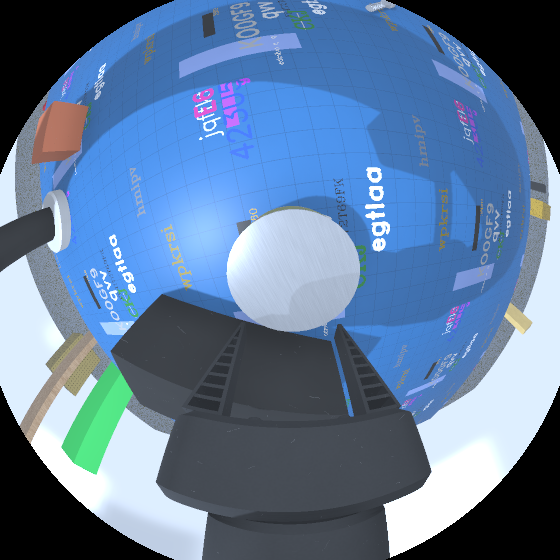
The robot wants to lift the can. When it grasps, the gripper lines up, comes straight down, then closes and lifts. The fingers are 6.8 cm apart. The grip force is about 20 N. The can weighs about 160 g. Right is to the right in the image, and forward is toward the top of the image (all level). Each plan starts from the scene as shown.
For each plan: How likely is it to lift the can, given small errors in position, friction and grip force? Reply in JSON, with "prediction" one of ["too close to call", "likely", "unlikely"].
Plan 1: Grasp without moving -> {"prediction": "unlikely"}
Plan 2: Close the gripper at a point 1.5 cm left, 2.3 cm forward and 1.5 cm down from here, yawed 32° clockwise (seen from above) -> {"prediction": "unlikely"}
